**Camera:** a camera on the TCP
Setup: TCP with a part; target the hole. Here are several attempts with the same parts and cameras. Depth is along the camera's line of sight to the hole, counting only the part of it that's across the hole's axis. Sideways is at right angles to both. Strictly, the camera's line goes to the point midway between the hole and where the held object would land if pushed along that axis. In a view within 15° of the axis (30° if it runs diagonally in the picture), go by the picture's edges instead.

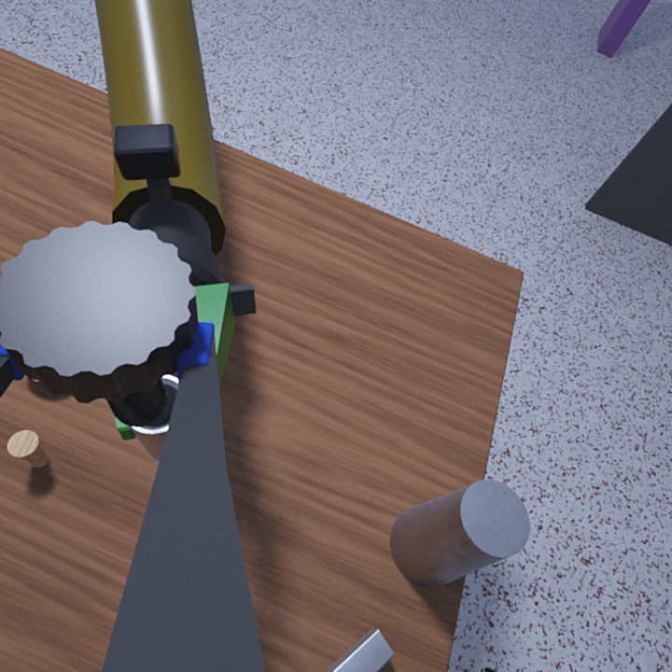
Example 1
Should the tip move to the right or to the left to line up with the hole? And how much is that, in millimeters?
Right, 5.4 mm

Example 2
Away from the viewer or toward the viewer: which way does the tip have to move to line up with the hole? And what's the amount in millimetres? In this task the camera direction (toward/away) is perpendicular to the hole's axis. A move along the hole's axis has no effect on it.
Away, 7.4 mm

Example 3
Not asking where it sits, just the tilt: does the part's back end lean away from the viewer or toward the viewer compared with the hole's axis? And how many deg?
Toward, 3°

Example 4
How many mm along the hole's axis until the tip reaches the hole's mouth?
20.5 mm

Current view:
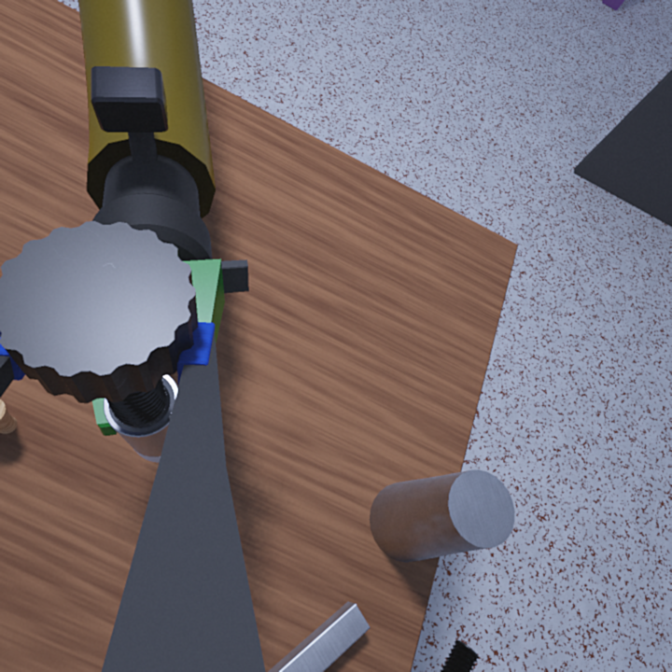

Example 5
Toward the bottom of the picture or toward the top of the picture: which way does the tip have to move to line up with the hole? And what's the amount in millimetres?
Up, 1.8 mm

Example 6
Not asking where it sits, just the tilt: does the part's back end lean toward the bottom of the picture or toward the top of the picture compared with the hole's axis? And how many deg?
Up, 6°

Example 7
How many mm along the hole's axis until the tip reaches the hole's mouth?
2.3 mm

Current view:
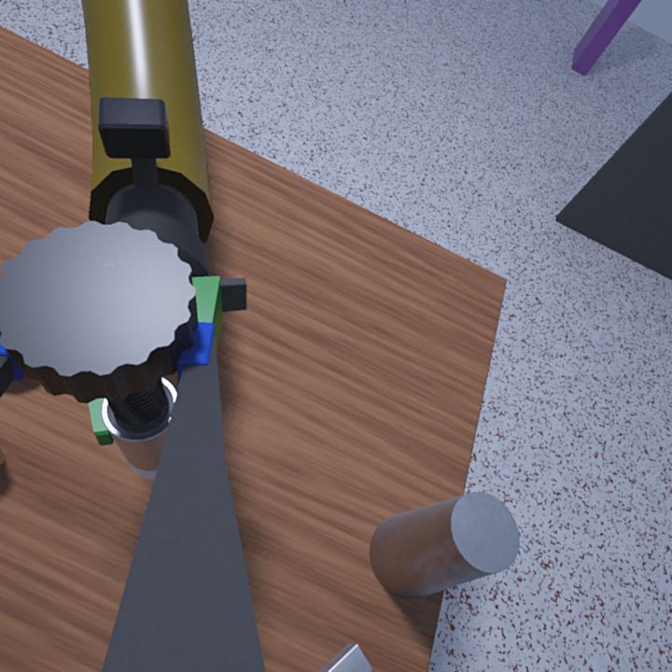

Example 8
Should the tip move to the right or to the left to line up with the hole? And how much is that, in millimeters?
Left, 0.1 mm

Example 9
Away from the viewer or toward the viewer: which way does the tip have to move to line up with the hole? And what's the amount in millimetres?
Toward, 0.1 mm

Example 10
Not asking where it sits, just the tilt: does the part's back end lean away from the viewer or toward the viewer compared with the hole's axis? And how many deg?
0°

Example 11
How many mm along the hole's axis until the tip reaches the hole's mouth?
1.5 mm
